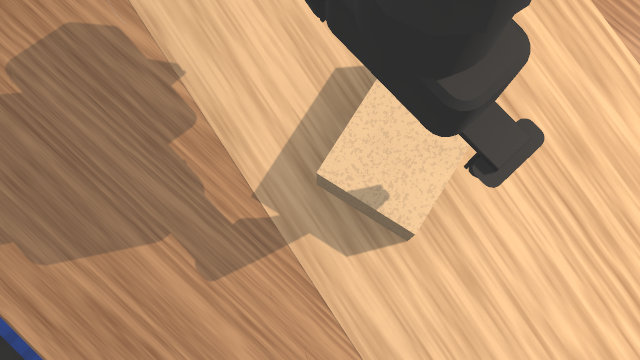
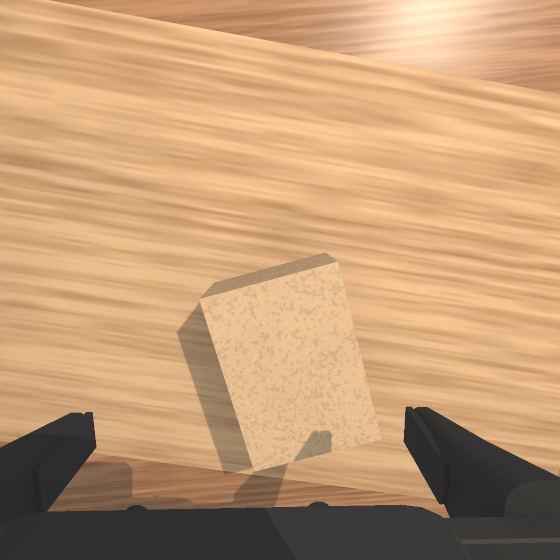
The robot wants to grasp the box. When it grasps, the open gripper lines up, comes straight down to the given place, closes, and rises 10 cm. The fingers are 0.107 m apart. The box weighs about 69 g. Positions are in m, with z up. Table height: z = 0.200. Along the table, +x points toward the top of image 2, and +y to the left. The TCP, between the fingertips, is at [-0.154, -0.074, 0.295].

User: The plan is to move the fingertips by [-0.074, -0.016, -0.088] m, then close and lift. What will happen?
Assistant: The fingers miss it, and close on air.

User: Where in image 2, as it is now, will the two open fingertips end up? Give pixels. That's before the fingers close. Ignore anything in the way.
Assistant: [201, 455] and [372, 452]

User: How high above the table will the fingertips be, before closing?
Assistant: 0.007 m
